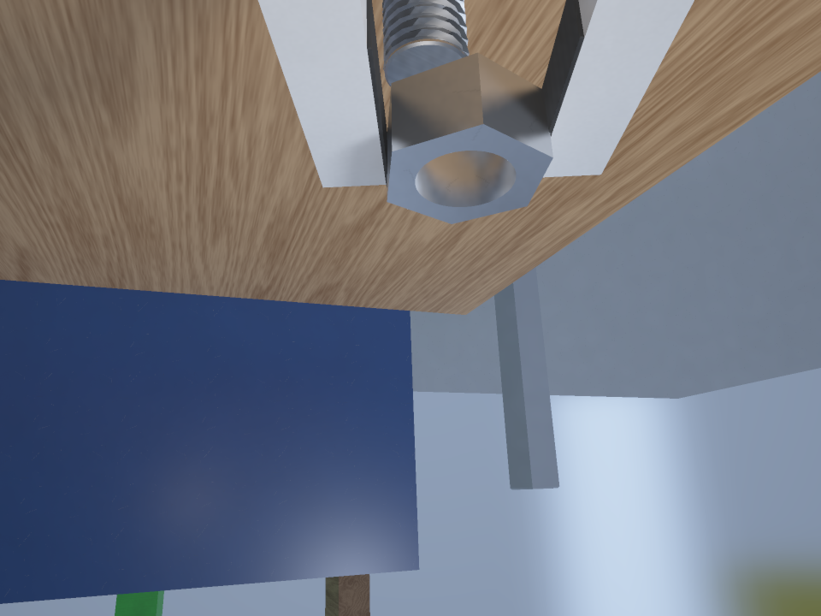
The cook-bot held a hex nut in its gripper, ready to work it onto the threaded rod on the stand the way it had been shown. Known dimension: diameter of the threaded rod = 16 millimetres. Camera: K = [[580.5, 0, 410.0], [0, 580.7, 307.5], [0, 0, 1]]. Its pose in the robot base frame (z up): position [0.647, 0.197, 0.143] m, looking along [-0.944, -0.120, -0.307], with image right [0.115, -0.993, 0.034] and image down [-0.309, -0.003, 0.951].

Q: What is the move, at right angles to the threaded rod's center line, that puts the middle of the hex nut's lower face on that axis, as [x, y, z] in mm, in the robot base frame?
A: [-0.9, 5.6, 0.0]

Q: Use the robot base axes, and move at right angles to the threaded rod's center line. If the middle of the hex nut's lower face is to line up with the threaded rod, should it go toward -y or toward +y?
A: +y

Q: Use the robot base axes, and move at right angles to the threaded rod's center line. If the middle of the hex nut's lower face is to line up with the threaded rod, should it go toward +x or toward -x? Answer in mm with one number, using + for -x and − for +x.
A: 1

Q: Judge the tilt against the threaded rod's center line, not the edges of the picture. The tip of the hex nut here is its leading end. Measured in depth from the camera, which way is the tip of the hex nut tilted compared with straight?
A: Away from the camera

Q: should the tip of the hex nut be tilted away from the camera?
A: no
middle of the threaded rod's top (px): x=426, y=74
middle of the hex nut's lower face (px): x=461, y=115
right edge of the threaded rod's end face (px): x=466, y=70
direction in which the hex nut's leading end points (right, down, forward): [-0.02, -0.93, 0.36]
